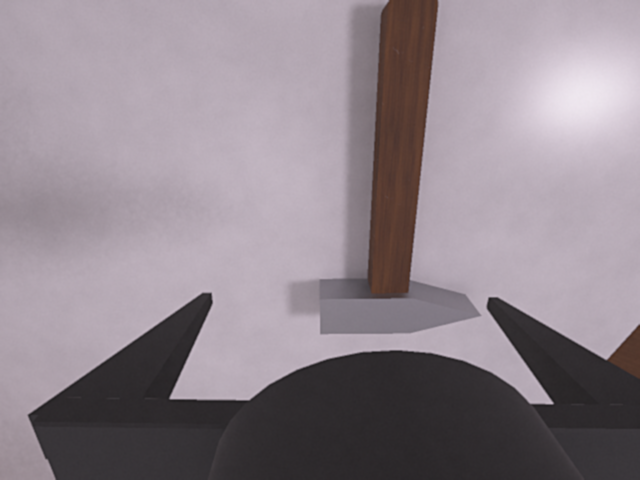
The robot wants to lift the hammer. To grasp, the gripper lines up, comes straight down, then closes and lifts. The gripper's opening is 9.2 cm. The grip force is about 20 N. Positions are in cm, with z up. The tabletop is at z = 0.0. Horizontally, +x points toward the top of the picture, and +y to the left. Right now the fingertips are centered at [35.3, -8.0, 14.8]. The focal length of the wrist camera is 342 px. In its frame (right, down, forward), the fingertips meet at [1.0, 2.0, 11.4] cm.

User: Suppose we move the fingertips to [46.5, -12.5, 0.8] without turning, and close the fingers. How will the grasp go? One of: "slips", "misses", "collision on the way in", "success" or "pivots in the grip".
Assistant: pivots in the grip

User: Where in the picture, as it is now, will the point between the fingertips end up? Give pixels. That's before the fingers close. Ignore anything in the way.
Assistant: [412, 8]

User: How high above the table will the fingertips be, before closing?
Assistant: 0.8 cm
